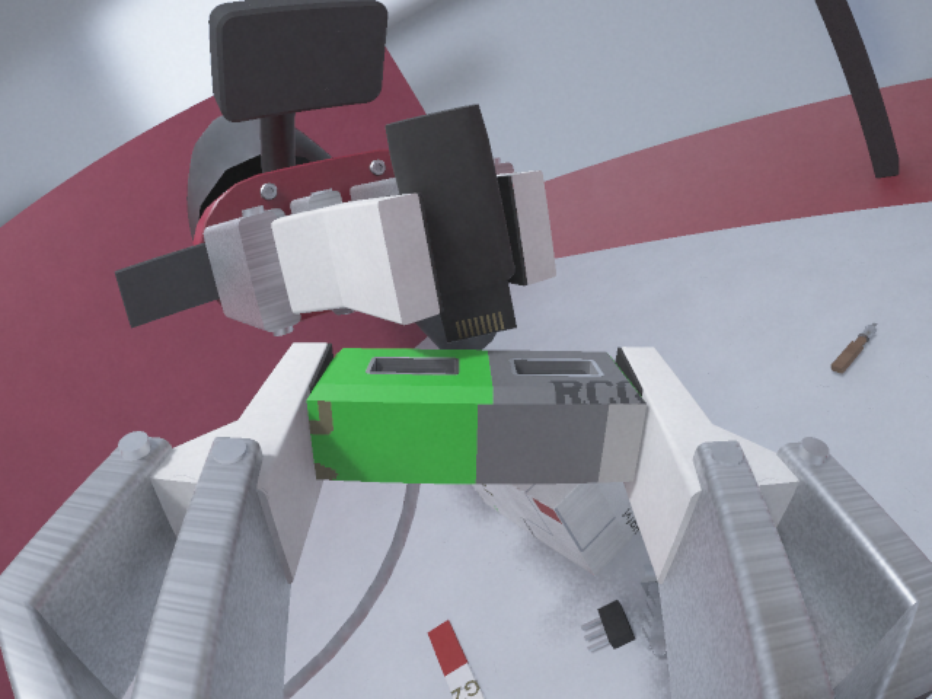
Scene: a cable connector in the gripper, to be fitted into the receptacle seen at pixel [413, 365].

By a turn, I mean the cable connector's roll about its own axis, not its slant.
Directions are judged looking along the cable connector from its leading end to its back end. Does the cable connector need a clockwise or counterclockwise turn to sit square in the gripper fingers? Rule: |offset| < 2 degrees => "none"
clockwise
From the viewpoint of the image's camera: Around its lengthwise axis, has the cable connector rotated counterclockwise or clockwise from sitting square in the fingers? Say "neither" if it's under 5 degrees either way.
clockwise
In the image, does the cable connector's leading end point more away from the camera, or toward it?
away
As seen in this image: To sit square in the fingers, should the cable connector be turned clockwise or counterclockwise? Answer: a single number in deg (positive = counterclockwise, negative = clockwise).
29
